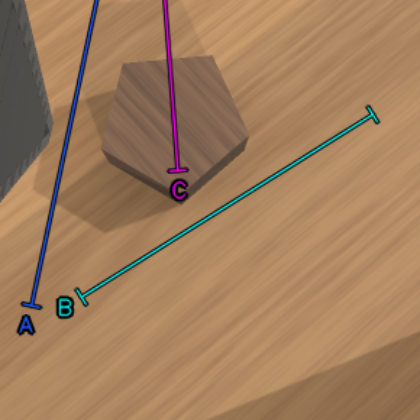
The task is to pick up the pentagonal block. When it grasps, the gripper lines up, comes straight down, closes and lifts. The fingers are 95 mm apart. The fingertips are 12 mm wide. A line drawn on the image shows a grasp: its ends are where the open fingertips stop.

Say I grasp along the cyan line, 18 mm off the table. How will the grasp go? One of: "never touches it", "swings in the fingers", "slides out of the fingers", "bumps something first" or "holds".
never touches it
